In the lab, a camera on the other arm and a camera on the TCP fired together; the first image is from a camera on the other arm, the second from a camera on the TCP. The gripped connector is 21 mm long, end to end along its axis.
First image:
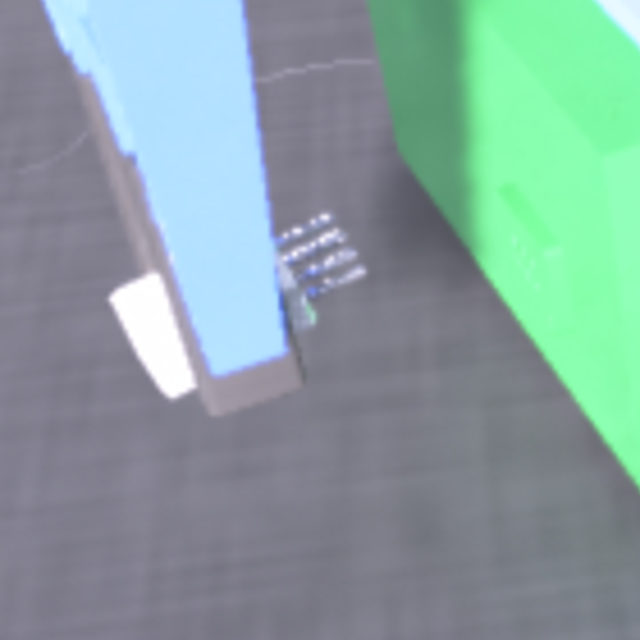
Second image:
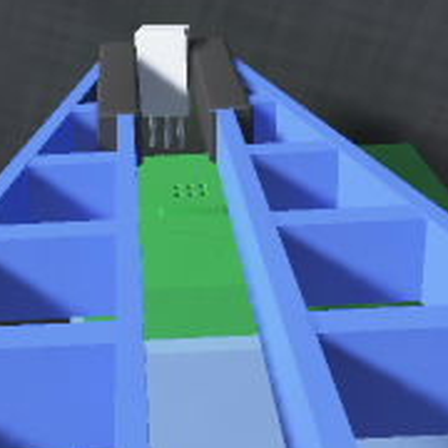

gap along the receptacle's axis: 18.2 mm
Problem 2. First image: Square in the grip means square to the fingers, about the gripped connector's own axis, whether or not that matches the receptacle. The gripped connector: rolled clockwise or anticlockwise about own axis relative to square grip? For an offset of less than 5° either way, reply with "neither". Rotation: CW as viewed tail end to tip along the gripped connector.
clockwise
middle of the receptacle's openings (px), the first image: (525, 262)
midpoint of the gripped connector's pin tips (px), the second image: (168, 144)
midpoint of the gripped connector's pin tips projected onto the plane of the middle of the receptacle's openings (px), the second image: (171, 230)
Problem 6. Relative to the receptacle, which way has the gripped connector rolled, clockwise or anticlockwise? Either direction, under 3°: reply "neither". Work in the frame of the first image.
clockwise
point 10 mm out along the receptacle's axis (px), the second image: (189, 146)
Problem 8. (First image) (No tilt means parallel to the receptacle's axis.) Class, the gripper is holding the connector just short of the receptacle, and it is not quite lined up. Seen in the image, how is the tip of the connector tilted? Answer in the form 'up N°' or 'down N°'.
up 9°
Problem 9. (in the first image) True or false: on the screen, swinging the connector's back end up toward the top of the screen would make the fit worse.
False
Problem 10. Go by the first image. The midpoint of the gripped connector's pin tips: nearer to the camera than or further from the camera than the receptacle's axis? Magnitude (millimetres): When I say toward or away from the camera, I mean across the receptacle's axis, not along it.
11.2 mm nearer
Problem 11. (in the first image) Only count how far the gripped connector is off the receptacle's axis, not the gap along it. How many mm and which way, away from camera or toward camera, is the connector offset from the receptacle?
11.2 mm toward the camera.
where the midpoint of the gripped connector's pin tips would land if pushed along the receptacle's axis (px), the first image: (528, 186)
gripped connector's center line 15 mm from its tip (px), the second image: (164, 62)
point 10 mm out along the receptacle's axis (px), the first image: (434, 292)
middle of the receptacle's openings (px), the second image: (191, 190)
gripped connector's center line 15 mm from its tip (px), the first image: (202, 315)
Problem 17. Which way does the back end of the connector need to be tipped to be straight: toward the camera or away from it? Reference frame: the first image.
The back end needs to be tipped toward the camera.
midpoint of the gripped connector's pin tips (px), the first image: (348, 243)
